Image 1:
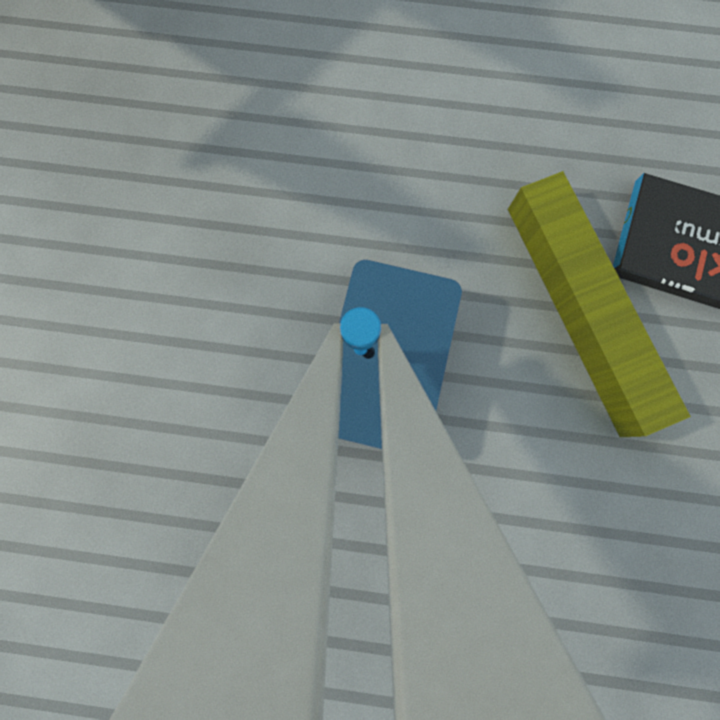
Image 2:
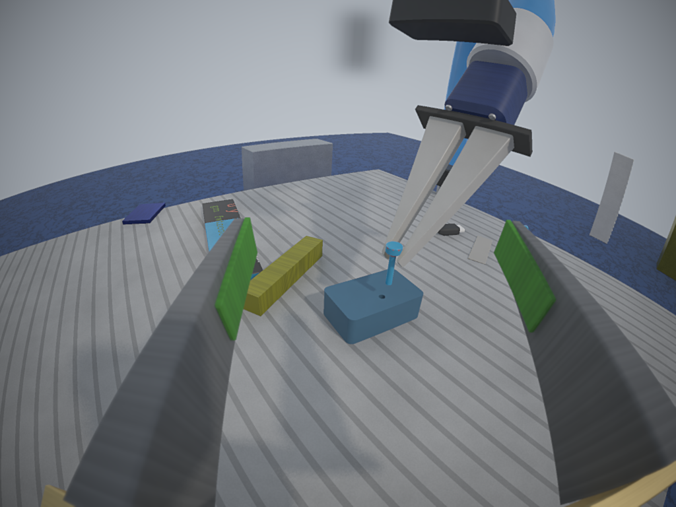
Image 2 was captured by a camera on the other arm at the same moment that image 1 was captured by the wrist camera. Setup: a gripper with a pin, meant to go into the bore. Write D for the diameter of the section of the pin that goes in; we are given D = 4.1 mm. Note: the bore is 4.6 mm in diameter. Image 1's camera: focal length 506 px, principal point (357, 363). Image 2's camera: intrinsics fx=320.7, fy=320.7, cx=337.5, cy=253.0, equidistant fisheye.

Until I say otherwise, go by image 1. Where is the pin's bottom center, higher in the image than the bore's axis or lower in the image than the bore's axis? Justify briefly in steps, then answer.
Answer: Bottom at (360, 348), bore at (368, 352)
Gap along the axis ≈ 11.7 mm
Pushed straight in, it lands at (360, 355)
Its miss has a component of 3.3 px down in the image
Scale that way ≈ 2.97 px/mm
Offset = 3.3 / 2.97 = 1.1 mm
Answer: Lower
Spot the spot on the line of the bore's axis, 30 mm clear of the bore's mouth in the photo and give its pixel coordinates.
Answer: (370, 331)
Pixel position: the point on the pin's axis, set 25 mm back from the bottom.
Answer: (360, 329)
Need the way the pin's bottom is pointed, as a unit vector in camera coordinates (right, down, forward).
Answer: [0.00, 0.17, 0.99]
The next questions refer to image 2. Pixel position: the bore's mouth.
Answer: (382, 296)
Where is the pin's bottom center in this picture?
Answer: (388, 283)
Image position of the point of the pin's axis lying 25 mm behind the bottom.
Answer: (394, 249)
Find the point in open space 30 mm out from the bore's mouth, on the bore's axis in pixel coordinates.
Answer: (388, 257)
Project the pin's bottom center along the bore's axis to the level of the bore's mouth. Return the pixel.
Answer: (386, 297)
